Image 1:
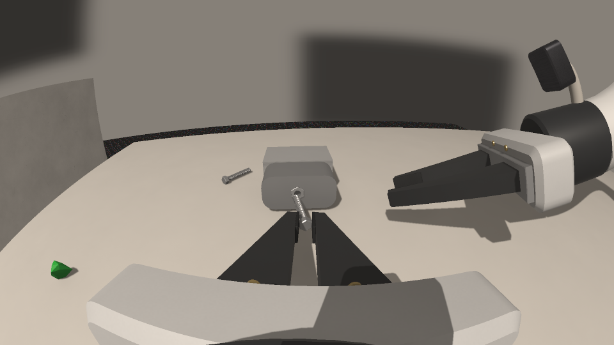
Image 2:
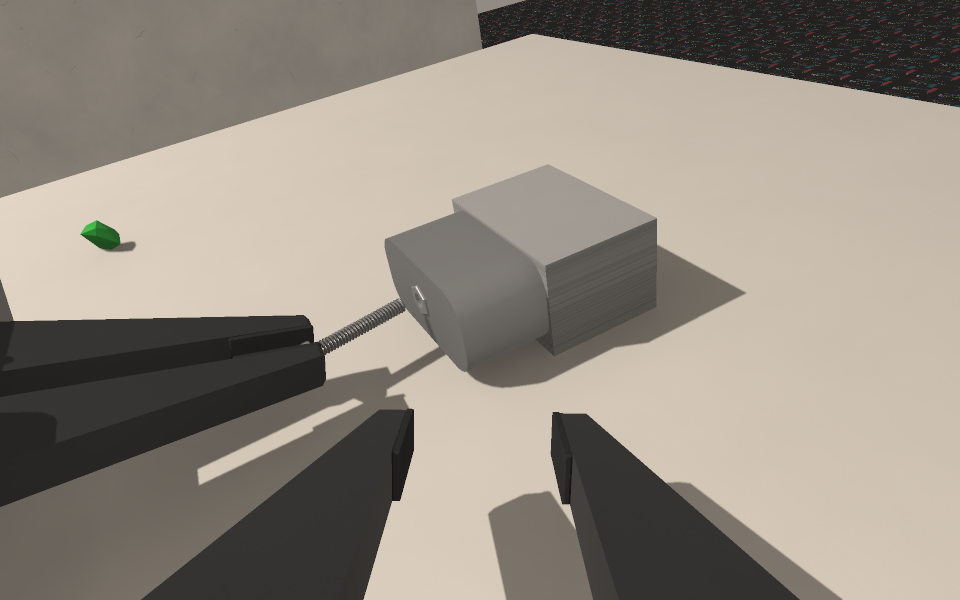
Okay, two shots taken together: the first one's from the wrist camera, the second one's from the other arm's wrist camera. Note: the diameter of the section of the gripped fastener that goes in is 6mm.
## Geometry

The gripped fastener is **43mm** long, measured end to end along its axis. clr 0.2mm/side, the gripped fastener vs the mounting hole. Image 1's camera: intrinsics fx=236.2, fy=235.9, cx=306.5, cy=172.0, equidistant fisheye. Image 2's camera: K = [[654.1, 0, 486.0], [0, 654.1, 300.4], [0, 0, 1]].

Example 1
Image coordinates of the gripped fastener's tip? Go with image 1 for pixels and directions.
(295, 197)
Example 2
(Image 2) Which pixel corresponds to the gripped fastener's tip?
(401, 304)
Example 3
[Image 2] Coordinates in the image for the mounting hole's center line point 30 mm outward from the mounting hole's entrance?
(345, 331)
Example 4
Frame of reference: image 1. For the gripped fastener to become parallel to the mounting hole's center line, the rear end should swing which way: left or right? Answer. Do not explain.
Left
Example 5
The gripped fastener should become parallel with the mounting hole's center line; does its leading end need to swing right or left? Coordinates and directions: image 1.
Right
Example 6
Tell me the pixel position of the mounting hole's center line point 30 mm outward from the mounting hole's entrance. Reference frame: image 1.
(298, 211)
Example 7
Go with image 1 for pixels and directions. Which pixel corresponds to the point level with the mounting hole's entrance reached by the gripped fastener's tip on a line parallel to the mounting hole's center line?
(295, 193)
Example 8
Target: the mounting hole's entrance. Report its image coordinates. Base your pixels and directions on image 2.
(418, 300)
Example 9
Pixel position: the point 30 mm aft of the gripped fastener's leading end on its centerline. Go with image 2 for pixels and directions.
(333, 341)
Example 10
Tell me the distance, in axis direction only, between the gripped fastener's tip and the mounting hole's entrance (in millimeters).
6 mm
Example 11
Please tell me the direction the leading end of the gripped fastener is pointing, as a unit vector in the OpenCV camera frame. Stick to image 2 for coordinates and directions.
[0.77, -0.45, 0.45]
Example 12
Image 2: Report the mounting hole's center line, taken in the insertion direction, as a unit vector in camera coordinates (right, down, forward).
[0.86, -0.37, 0.34]
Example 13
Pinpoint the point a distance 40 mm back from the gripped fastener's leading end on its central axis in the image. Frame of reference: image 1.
(305, 223)
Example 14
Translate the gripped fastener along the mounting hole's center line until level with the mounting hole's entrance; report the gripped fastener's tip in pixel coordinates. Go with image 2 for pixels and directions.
(416, 298)
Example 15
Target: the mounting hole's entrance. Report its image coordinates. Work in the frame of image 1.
(297, 193)
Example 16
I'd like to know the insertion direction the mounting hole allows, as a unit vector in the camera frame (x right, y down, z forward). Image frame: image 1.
[-0.06, -0.40, 0.91]
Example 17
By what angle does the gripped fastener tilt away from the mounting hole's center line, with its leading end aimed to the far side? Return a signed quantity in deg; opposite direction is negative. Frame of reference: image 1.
-1
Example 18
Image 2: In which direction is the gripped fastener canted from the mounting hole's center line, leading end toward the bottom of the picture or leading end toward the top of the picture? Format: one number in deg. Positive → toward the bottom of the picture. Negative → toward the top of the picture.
-6
